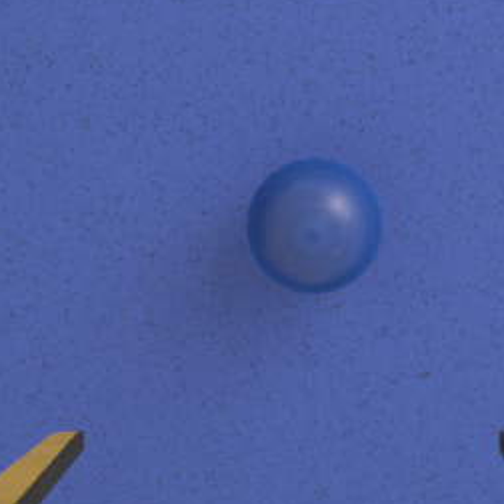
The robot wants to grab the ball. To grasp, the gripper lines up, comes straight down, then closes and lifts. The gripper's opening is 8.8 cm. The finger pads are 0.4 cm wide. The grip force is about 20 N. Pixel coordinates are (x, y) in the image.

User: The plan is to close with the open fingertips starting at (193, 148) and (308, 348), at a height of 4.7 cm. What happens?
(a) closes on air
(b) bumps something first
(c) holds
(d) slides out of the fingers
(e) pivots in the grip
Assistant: a
